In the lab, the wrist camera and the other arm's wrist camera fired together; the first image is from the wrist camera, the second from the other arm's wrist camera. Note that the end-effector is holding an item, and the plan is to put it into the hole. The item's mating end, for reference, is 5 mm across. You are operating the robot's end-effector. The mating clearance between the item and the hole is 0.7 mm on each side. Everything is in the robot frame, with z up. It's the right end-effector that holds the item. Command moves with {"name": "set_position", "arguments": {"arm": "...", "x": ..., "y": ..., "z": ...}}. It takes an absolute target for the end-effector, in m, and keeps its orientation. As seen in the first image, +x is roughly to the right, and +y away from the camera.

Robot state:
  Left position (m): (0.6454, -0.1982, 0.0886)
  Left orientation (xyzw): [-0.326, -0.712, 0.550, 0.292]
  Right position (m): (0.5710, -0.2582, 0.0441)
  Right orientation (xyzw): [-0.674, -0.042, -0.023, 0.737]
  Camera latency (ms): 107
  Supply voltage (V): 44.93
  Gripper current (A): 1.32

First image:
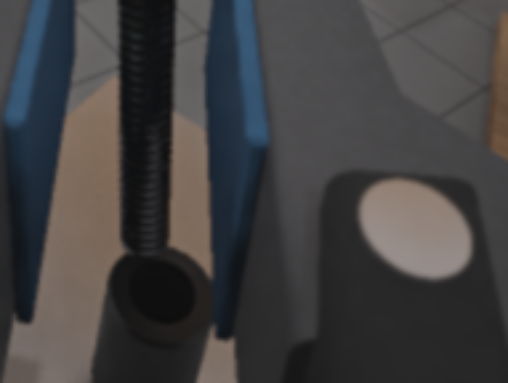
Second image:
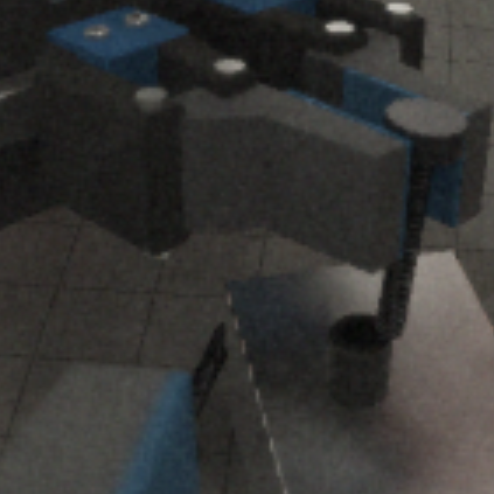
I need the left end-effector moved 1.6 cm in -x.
{"name": "set_position", "arguments": {"arm": "left", "x": 0.6294, "y": -0.1982, "z": 0.0886}}
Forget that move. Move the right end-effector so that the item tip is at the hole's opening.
{"name": "set_position", "arguments": {"arm": "right", "x": 0.5732, "y": -0.2621, "z": 0.0425}}
